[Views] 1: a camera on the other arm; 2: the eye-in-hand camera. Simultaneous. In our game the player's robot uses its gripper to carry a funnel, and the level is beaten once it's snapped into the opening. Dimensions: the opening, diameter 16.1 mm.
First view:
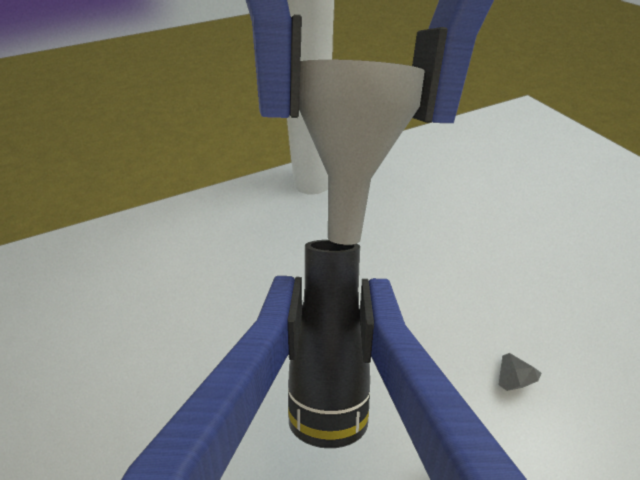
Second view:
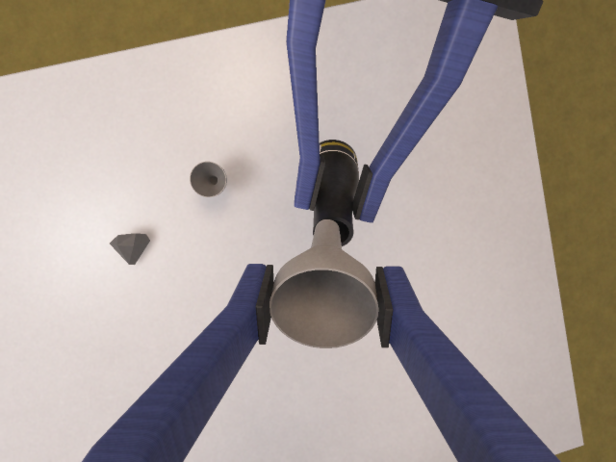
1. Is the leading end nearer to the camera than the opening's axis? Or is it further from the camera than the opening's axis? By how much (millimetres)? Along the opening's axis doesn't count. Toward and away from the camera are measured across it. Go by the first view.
4.0 mm nearer
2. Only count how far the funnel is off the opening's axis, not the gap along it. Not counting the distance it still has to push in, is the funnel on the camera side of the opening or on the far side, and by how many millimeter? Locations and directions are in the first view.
On the camera side, 4.0 mm.
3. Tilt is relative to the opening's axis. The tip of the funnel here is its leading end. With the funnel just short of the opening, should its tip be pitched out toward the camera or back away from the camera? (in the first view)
Out toward the camera
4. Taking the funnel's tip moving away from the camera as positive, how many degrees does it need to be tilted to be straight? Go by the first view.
-6.2°
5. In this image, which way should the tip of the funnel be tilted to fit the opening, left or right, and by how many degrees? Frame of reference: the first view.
Right, 2.9 degrees
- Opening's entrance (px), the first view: [332, 245]
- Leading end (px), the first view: [344, 238]
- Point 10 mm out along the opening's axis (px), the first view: [333, 218]
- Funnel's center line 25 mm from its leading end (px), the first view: [350, 168]
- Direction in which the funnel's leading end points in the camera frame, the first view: [-0.06, 0.94, 0.33]
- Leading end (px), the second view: [327, 229]
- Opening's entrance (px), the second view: [333, 233]
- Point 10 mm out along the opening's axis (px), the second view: [333, 246]
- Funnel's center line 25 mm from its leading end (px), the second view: [325, 260]
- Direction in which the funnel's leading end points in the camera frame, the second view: [0.07, -0.53, 0.84]
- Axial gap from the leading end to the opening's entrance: 3.5 mm
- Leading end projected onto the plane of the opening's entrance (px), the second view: [327, 225]
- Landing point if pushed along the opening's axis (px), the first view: [343, 248]
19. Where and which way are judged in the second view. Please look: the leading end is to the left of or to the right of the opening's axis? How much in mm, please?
2.9 mm left
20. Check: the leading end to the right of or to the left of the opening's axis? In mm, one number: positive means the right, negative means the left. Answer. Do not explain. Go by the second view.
-2.9
